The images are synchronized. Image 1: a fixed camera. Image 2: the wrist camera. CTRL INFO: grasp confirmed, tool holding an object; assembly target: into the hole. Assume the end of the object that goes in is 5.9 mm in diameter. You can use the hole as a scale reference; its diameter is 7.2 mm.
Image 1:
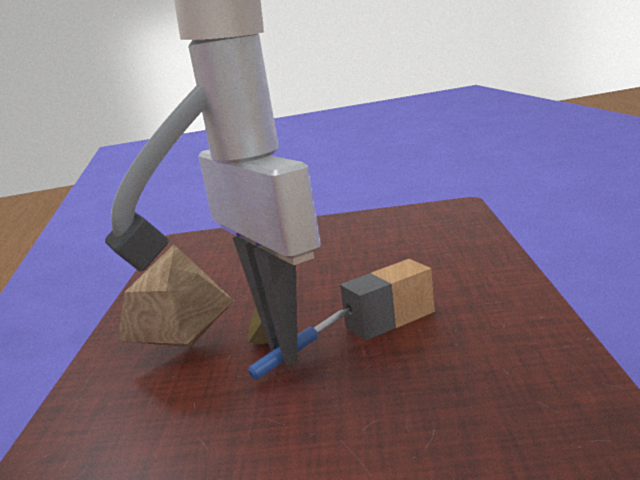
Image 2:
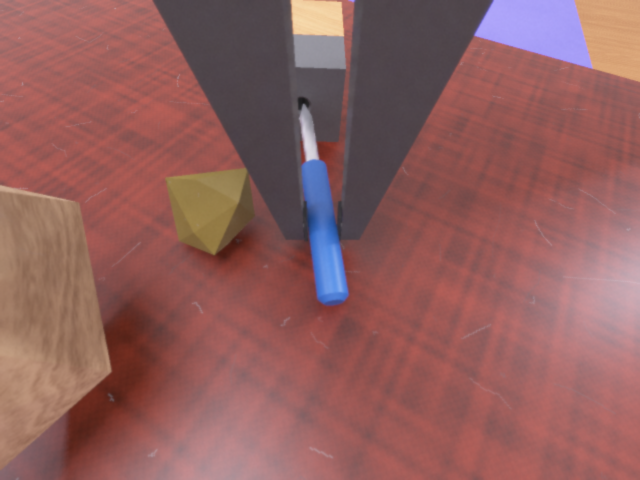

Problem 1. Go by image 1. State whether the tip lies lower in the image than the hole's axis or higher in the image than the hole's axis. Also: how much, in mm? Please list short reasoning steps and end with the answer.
Tip at [349, 308], hole at [349, 308]
Gap along the axis ≈ 0.2 mm
Pushed straight in, it lands at [349, 308]
Its miss has a component of 0.2 px up in the image
Scale that way ≈ 1.25 px/mm
Offset = 0.2 / 1.25 = 0.2 mm
Final answer: 0.2 mm higher
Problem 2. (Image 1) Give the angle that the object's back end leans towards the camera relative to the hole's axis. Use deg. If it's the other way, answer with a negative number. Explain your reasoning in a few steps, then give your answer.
If it were straight, the object would be seen about 64° from end-on
It's seen about 62° from end-on
Its back end leans 64 - 62 = 2° closer to the camera, so its tip points farther from the camera
Final answer: 2
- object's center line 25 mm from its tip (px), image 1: [326, 324]
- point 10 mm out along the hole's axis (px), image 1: [338, 313]
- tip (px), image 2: [303, 104]
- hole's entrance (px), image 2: [301, 105]
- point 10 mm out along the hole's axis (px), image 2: [301, 118]
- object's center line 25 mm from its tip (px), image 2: [309, 144]
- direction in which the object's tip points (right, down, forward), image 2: [-0.13, -0.89, 0.44]
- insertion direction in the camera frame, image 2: [0.01, -0.83, 0.56]
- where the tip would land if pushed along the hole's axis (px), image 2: [303, 104]
